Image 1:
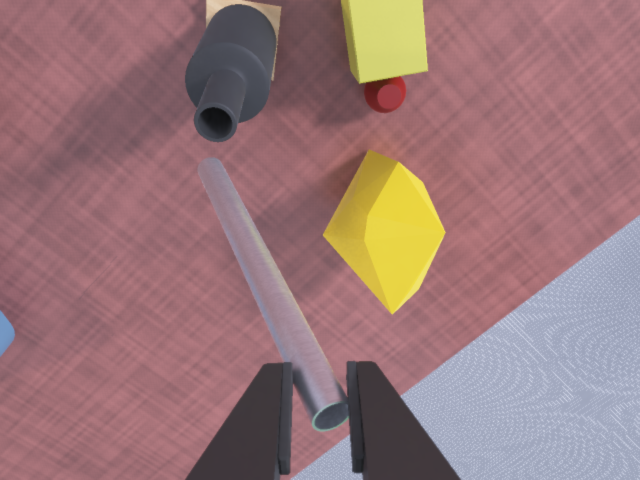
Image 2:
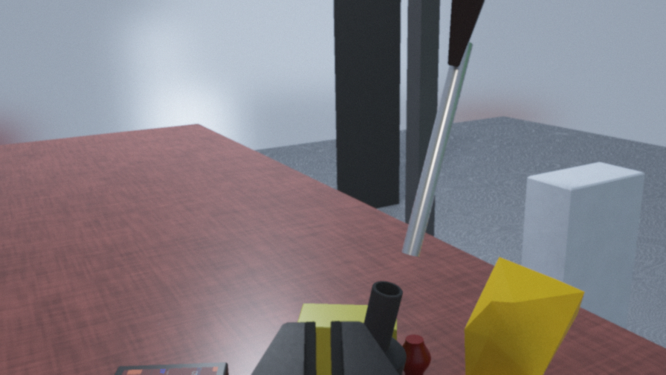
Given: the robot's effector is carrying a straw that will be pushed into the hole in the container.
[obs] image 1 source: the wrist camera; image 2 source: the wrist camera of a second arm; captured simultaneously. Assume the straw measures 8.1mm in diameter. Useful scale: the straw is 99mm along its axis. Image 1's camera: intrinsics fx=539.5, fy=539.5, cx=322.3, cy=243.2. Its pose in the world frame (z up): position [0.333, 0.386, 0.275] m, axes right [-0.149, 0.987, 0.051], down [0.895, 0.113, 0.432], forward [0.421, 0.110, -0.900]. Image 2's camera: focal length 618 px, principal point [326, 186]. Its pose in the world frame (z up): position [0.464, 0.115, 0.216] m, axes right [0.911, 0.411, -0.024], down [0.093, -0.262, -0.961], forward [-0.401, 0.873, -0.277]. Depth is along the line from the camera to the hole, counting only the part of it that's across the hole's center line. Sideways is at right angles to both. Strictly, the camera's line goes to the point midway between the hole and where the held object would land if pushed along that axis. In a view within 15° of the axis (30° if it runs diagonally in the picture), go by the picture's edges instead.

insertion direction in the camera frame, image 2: [-0.17, 0.92, 0.36]
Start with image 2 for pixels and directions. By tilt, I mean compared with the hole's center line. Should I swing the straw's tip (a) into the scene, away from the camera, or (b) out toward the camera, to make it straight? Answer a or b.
a
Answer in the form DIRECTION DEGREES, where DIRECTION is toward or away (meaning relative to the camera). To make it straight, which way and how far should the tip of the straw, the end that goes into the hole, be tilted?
away 21.3
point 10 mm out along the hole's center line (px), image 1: [211, 136]
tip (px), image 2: [410, 254]
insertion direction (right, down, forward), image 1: [-0.02, -0.61, 0.79]
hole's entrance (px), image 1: [215, 123]
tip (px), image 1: [210, 168]
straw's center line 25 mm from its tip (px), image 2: [423, 200]
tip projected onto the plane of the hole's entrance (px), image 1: [218, 140]
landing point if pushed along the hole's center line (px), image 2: [400, 292]
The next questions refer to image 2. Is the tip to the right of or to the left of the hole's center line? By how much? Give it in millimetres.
6.3 mm right
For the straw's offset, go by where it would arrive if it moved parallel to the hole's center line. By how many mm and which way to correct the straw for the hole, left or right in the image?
6.3 mm left
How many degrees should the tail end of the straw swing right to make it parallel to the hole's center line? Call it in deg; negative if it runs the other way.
-0.6
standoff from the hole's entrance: 19.9 mm
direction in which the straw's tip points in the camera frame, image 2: [-0.25, 0.97, 0.00]
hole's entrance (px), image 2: [387, 288]
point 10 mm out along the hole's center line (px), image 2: [392, 270]
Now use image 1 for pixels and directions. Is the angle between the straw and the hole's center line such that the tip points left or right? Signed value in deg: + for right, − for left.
-19.5
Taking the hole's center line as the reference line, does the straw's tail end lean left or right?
right
